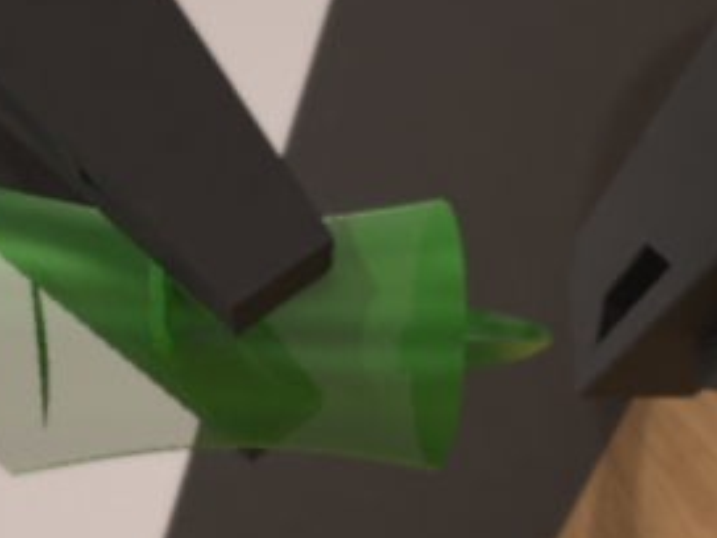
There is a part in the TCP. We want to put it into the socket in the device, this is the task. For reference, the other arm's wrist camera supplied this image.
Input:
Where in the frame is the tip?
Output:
[539, 341]

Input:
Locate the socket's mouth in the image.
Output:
[625, 291]

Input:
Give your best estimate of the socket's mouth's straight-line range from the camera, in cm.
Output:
11.1 cm

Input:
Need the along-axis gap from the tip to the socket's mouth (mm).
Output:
11.7 mm

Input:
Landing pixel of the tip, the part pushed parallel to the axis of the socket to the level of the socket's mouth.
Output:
[630, 342]

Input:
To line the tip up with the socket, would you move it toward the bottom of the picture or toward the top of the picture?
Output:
up

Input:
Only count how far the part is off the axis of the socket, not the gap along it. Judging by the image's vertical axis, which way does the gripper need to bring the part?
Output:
Up

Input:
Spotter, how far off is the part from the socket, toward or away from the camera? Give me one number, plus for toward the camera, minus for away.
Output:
+3.2 mm

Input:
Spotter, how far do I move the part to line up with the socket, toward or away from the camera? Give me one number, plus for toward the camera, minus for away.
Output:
-3.2 mm

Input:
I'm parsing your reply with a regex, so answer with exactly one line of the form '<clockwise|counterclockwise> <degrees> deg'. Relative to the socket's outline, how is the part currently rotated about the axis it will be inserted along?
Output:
clockwise 12 deg
